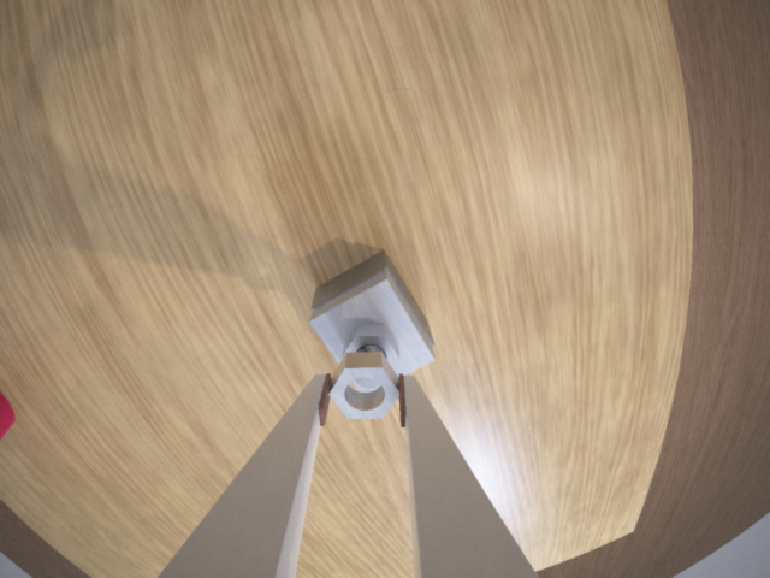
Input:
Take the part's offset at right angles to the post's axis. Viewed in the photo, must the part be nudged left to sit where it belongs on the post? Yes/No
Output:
No
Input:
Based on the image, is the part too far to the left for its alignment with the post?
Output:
Yes
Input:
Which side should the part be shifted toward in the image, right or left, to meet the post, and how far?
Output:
Right, 2.1 mm
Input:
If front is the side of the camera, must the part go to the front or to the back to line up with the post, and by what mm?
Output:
To the back, 6.1 mm.
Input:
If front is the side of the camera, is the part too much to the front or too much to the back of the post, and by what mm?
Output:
Too much to the front, 6.1 mm.
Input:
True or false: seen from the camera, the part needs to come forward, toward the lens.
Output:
False
